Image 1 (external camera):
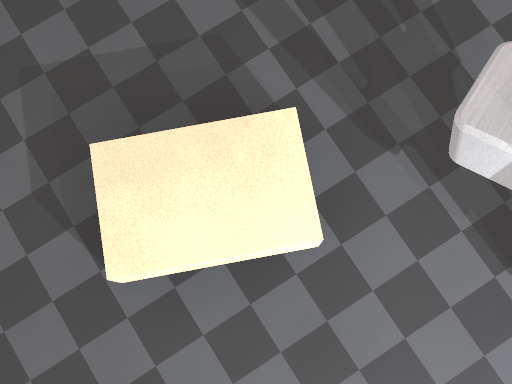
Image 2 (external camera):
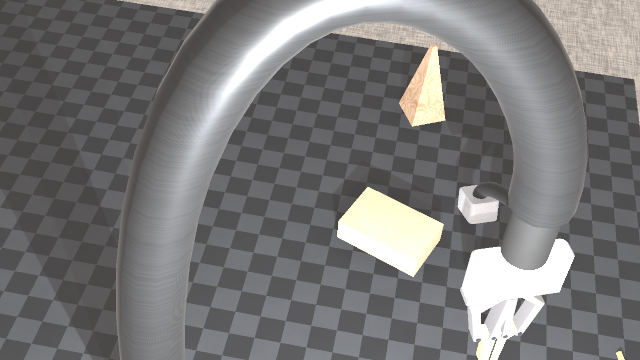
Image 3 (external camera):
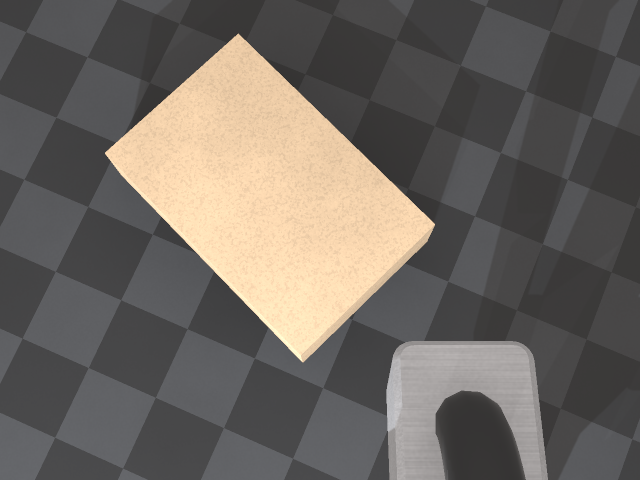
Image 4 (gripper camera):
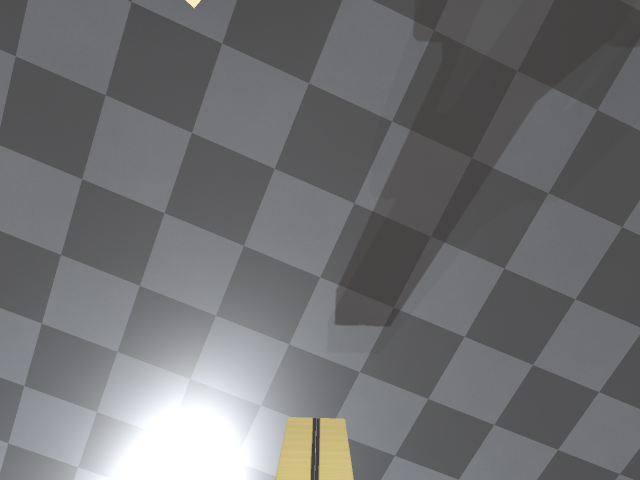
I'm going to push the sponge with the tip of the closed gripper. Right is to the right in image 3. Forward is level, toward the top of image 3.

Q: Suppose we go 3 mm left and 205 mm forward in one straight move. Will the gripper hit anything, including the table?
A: Yes.
